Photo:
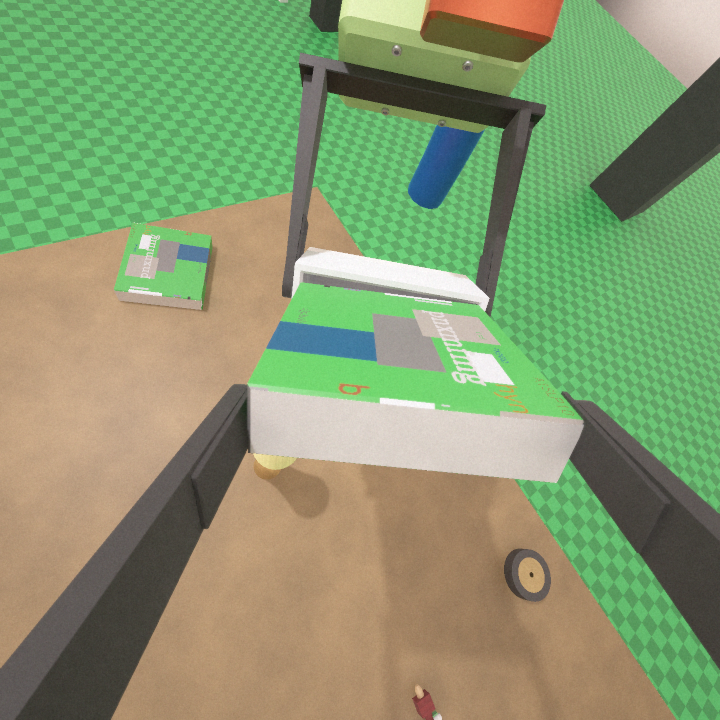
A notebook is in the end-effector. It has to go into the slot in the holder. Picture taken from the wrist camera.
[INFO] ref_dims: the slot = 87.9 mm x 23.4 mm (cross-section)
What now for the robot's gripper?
Turn the notebook 2 degrees clockwise, as seen from its tail end. Then guide it straight in.
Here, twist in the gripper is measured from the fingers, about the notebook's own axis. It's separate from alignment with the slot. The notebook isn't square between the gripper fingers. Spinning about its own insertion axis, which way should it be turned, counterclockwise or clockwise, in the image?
counterclockwise
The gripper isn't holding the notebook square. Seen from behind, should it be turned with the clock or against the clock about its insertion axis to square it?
It should be turned against the clock.
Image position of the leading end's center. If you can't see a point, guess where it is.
[387, 314]
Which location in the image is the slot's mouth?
[387, 311]
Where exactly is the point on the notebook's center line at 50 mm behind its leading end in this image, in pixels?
[396, 360]
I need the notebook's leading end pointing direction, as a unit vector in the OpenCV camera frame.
[-0.01, -0.45, 0.89]
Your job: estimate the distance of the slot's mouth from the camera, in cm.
18.7 cm
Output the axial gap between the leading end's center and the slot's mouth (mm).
4 mm
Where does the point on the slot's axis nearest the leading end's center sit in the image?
[387, 314]
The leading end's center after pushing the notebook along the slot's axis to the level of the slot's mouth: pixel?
[386, 312]
